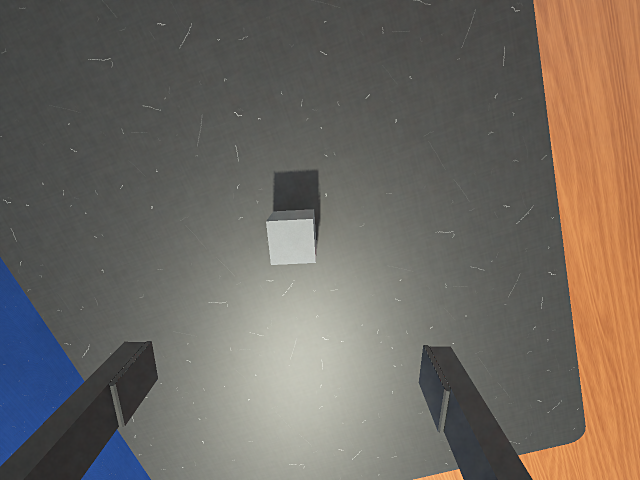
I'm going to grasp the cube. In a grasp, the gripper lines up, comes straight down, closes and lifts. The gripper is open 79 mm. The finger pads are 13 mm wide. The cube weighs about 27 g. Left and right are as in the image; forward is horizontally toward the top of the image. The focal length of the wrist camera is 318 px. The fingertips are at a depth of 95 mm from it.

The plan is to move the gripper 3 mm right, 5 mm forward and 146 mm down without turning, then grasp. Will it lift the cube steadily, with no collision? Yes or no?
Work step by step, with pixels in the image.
Open fingertips: (258, 223) and (366, 224)
Their height above the table: 9 mm
Way in: clear.
The fingers overlap it by 22 mm from their tips.
Width at the pads: 31 mm
Once gripped, the pads press on it head-on.
Weight: about 27 g
Center of mass: (293, 235), 7 mm horizontally from the middle of where it's gripped
The pads can hold that.
Answer: Yes
